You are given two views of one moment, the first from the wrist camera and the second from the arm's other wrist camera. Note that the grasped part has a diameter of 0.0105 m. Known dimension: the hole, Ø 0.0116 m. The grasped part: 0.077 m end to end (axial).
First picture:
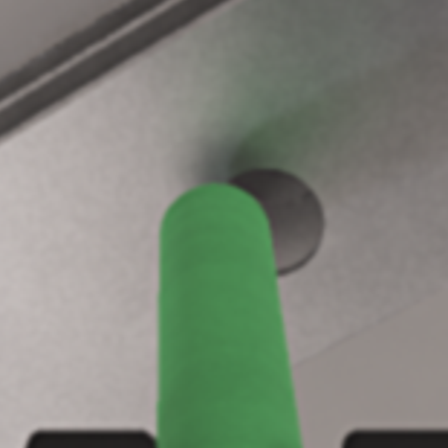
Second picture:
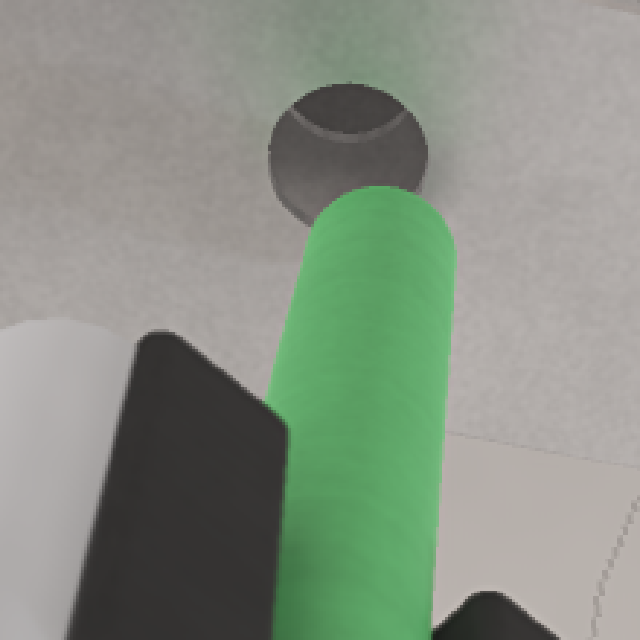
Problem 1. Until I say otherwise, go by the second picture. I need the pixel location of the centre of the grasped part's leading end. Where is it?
[380, 258]

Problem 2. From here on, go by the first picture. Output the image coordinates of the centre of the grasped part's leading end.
[214, 236]

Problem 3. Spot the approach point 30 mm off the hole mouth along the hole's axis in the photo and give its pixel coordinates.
[252, 357]

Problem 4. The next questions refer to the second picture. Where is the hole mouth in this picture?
[347, 161]

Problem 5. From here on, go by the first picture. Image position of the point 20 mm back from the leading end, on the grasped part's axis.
[221, 328]

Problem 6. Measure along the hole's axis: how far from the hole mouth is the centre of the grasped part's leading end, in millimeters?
7.6 mm

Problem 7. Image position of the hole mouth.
[266, 224]

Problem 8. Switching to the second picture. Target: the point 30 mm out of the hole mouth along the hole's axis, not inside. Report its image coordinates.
[344, 342]

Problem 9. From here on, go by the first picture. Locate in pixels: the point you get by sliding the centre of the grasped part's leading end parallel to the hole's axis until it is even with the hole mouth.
[219, 208]

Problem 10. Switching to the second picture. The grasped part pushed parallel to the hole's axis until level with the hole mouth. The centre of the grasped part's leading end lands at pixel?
[380, 217]

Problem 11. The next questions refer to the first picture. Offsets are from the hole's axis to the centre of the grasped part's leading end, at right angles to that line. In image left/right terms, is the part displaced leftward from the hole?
Yes

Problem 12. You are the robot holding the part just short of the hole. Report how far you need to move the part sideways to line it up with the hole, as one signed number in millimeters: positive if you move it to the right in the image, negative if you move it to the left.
+4.8 mm

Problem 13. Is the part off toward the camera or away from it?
toward

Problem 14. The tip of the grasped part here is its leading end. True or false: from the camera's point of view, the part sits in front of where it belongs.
True

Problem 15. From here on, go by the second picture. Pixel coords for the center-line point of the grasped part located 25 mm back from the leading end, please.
[357, 398]

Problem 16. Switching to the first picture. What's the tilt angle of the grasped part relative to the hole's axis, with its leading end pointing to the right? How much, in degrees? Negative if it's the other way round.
-6

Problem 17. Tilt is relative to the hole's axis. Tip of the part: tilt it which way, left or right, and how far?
6° to the right

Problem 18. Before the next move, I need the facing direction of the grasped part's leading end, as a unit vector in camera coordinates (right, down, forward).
[-0.08, -0.48, 0.87]
